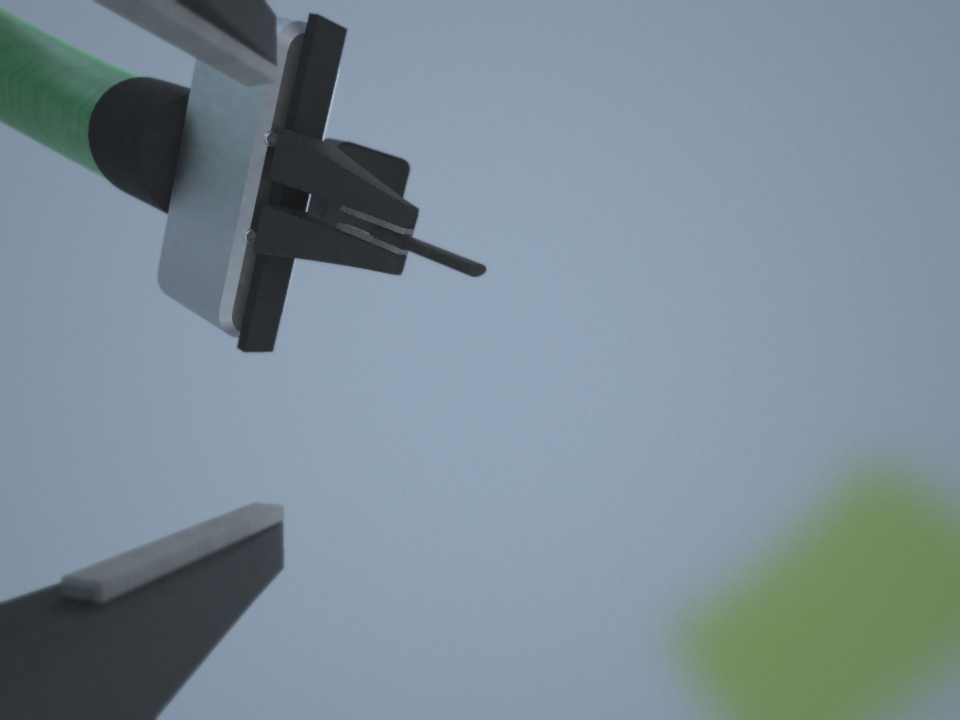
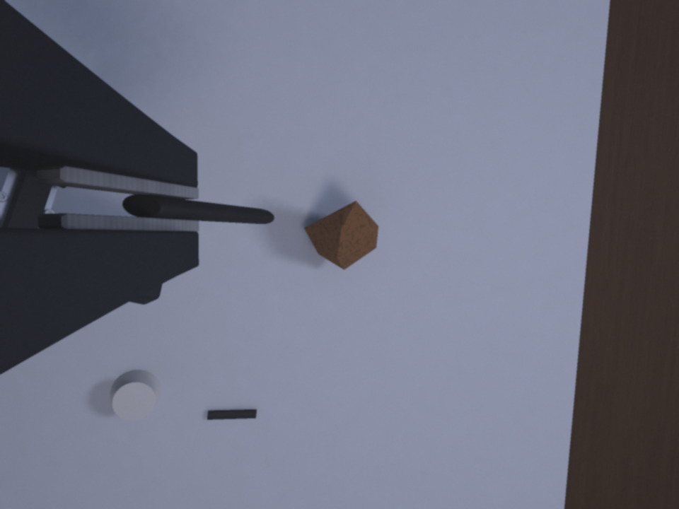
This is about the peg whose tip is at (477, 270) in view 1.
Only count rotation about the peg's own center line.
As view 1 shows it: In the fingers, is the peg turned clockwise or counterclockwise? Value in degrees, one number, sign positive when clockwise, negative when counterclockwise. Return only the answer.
-7.7
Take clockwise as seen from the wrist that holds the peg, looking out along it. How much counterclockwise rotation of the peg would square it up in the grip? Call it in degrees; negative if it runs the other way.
7.7
